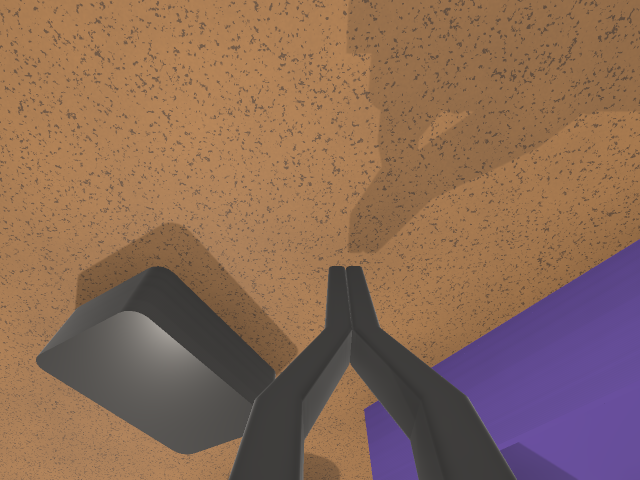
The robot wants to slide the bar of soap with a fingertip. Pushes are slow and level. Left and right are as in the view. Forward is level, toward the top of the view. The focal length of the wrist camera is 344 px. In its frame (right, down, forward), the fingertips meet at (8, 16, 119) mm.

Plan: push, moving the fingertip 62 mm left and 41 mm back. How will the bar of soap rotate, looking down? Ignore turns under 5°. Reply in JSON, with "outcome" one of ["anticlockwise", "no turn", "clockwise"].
{"outcome": "no turn"}

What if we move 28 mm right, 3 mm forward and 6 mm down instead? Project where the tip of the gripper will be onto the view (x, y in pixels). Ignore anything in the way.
(421, 267)

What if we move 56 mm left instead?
(181, 287)

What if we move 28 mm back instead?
(341, 341)

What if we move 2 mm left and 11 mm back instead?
(336, 309)

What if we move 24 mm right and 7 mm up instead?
(418, 299)

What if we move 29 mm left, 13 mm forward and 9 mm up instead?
(252, 271)

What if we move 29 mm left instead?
(259, 286)
